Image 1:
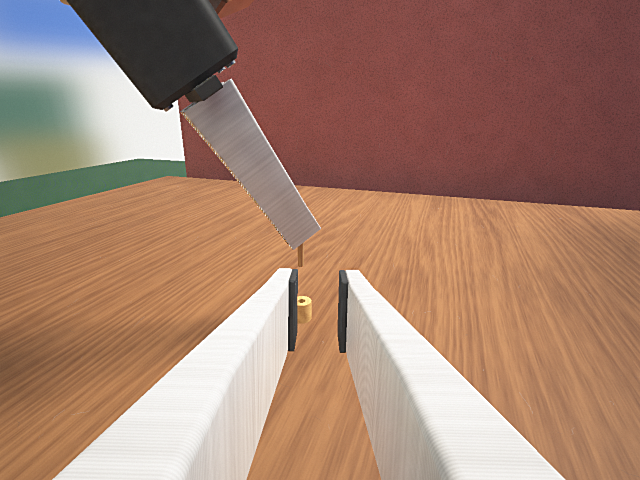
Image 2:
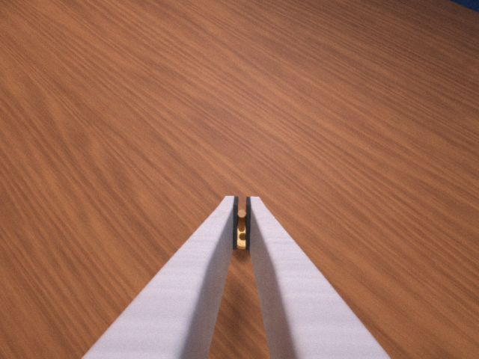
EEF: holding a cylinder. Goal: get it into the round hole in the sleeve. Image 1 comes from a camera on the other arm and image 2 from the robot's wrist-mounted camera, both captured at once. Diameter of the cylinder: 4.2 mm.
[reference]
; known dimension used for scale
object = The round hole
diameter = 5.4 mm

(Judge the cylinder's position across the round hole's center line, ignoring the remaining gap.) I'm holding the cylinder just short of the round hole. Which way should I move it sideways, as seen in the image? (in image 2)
Right.
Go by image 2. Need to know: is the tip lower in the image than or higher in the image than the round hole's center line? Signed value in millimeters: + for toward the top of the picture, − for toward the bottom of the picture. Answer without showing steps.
0
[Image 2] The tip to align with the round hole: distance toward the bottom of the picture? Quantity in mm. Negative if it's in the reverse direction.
0
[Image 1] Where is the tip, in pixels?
(300, 265)
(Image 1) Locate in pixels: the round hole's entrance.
(301, 300)
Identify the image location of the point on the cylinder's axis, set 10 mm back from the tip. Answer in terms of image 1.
(300, 252)
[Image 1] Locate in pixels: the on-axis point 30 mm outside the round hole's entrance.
(301, 261)
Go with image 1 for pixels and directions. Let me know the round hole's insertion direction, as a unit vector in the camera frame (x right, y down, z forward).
[0.00, 0.94, 0.35]
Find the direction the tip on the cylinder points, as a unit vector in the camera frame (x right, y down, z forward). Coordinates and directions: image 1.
[0.00, 0.94, 0.35]
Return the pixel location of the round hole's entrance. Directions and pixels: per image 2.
(242, 236)
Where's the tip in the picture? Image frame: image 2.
(241, 228)
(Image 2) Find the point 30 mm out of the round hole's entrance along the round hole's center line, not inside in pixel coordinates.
(243, 227)
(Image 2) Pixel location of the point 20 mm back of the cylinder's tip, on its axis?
(241, 220)
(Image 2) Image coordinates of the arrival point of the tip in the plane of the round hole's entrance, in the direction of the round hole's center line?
(241, 236)
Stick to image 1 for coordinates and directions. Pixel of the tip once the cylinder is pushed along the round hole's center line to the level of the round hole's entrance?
(301, 299)
